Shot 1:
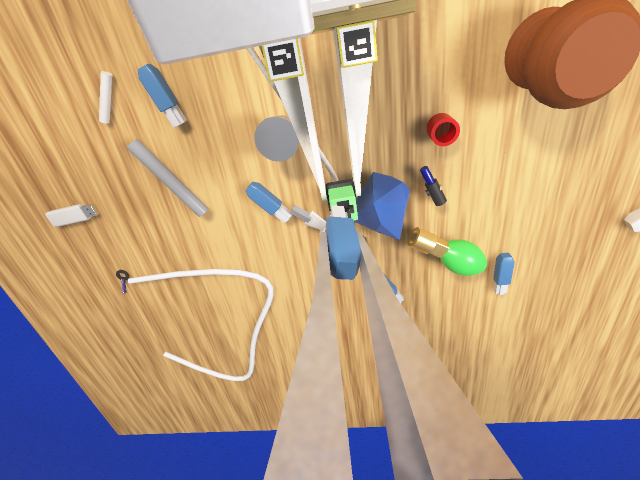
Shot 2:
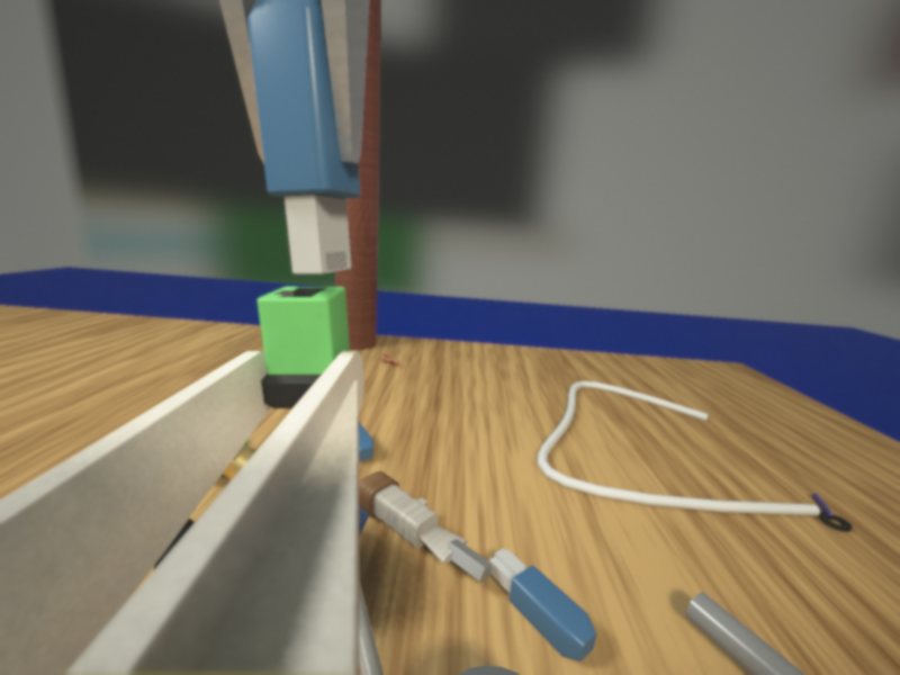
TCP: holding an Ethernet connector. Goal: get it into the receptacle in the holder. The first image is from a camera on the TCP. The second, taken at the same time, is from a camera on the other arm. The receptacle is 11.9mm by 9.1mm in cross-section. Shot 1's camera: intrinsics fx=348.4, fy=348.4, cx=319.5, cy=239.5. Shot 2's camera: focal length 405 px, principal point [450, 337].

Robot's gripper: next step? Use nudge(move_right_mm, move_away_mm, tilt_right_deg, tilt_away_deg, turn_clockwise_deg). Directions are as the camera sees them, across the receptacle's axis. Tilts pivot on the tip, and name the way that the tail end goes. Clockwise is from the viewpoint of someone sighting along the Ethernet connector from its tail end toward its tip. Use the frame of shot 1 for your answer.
nudge(4.7, 0.3, -1, -2, -16)
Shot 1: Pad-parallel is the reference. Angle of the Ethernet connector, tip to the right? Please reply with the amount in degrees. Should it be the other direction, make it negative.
-1
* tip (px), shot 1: [336, 215]
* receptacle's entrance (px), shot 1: [344, 210]
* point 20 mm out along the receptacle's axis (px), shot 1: [347, 227]
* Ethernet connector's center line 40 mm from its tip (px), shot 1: [343, 257]
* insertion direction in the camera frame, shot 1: [-0.02, -0.51, 0.86]
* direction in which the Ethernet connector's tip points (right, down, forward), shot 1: [-0.05, -0.54, 0.84]
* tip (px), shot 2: [323, 271]
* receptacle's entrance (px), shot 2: [304, 292]
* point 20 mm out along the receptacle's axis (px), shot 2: [294, 194]
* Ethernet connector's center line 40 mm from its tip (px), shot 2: [303, 56]
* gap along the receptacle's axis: 5 mm
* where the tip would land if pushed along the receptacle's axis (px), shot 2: [325, 292]
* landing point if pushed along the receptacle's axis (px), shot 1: [335, 211]
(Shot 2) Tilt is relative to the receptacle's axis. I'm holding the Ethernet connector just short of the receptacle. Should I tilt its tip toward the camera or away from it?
Away from the camera.
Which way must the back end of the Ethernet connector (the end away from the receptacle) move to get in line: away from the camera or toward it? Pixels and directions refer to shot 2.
Toward it
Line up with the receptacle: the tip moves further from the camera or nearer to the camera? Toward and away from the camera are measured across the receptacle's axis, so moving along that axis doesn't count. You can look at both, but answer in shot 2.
further
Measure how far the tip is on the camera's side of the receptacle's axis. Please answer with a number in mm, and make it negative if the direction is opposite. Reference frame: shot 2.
2
